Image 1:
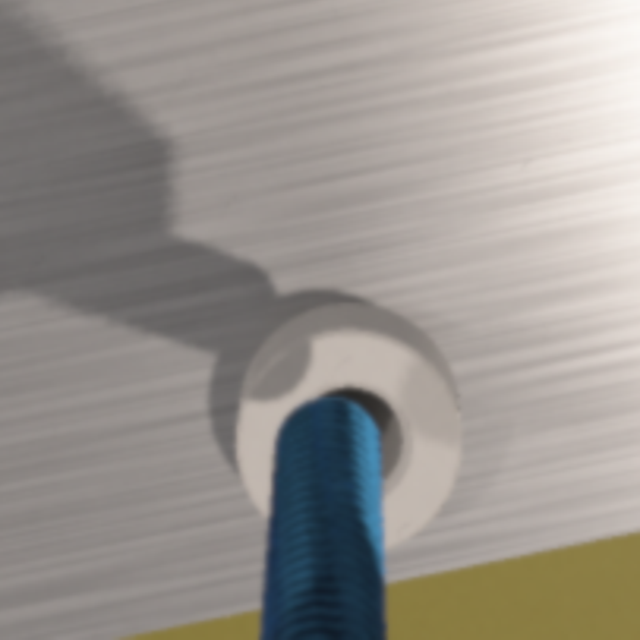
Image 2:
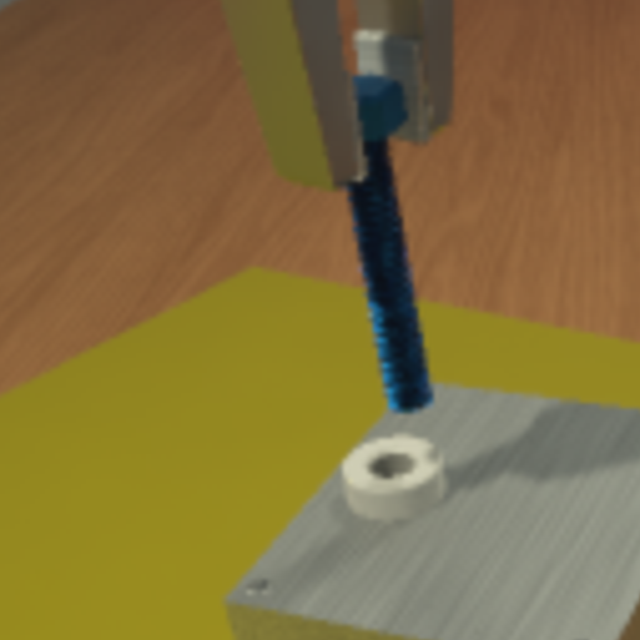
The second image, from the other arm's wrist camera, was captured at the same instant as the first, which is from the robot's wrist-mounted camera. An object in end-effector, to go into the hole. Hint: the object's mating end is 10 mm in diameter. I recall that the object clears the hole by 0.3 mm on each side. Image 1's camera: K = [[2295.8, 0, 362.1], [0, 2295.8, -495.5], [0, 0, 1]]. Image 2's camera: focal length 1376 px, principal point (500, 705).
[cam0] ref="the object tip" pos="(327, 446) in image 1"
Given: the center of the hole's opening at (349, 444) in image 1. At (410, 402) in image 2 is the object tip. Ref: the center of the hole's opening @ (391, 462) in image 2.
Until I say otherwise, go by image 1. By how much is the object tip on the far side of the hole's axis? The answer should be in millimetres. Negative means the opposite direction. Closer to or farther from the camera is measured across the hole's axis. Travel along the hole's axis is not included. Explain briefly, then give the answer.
Image 1: tip at (327, 446), hole at (349, 444)
Image 2: tip at (410, 402), hole at (391, 462)
Let g be the gap along the axis, d the offset away from image 1's camera, and s the offset to the right in image 1
s ≈ -2.0 mm
In image 1 it looks 0.2 mm out along the axis: 0.39 g + 0.92 d + 0.01 s = 0.2
In image 2 it looks 11.6 mm out along the axis: 0.86 g + 0.35 d - 0.38 s = 11.6
Solving: g = 15.1 mm, d = -6.2 mm
=> -6.2
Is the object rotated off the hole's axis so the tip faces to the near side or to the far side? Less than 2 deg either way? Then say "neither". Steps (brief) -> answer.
If it were straight, the object would be seen about 23° from end-on
It's seen about 26° from end-on
Its rear end leans 26 - 23 = 3° to the far side, so its tip points to the near side
=> Near side
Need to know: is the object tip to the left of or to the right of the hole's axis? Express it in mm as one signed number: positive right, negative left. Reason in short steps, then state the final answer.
Tip at (327, 446), hole at (349, 444)
Gap along the axis ≈ 15.1 mm
Pushed straight in, it lands at (329, 381)
Its miss has a component of 20.7 px left
Scale that way ≈ 10.3 px/mm
Offset = 20.7 / 10.3 = 2.0 mm
=> -2.0
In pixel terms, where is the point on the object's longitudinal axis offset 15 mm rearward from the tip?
(325, 530)
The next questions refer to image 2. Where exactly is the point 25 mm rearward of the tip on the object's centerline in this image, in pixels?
(389, 289)
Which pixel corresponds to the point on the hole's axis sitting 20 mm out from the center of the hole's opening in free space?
(379, 379)
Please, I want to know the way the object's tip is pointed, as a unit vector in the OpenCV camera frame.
[0.12, 0.76, 0.64]
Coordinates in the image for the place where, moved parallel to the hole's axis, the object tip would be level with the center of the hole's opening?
(419, 464)
